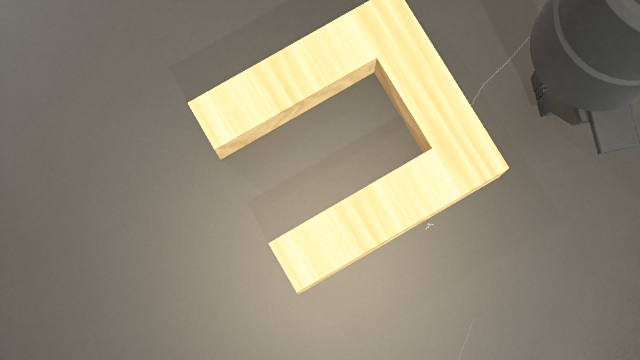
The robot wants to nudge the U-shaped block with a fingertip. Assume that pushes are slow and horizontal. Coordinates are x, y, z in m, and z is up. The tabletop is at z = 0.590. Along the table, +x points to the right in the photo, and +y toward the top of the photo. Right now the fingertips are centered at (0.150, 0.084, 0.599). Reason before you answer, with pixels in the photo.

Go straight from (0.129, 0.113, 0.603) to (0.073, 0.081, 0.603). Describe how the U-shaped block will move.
Center of mass: (361, 132)
Path: (513, 40) to (411, 99)
Looking along the push, its line passes 0.002 m right of the center of mass.
That leaves almost no lever to turn it.
Answer: It slides along with almost no turn.
